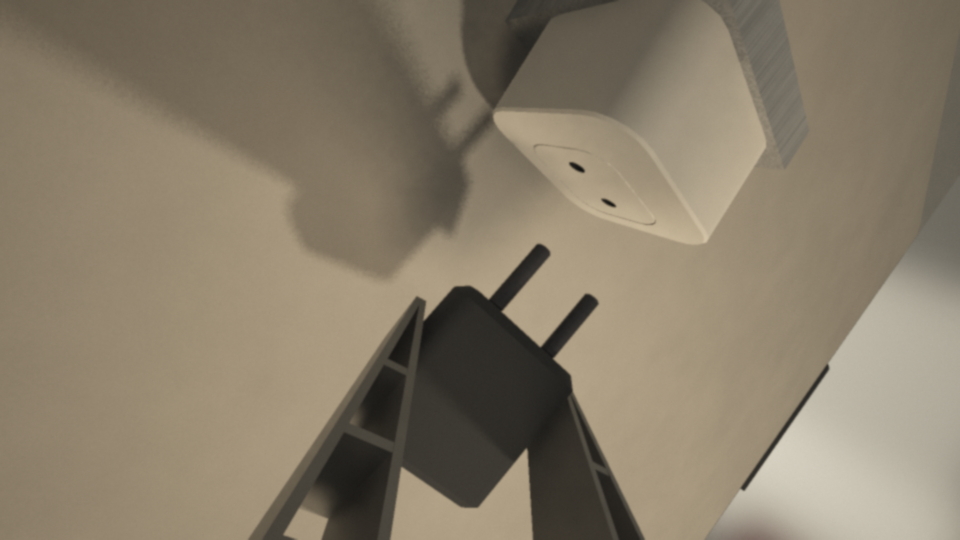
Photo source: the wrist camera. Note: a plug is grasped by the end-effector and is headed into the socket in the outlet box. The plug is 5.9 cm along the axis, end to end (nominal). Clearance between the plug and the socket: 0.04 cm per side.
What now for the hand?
Swing the plug's back end 8° right and 8° away from the camera, pivoting on its tip. Turn it 22° clockwise, as seen from its back end. Shift the plug 6.9 mm left and 14.8 mm away from the camera. Then guide it straight in.
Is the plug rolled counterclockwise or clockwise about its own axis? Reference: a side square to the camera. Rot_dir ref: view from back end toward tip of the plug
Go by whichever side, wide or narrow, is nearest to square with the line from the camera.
clockwise
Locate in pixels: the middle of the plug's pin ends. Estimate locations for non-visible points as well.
(569, 273)
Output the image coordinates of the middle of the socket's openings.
(593, 186)
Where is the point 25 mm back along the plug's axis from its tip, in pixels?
(504, 349)
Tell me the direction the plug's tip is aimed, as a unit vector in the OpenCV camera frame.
[0.66, -0.75, 0.10]
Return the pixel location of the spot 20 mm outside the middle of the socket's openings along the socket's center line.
(557, 244)
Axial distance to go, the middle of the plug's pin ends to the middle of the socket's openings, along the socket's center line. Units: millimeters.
26.9 mm
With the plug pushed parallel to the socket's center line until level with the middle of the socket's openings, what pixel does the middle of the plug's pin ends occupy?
(626, 182)
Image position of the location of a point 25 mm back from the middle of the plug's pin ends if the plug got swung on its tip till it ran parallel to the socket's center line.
(516, 357)
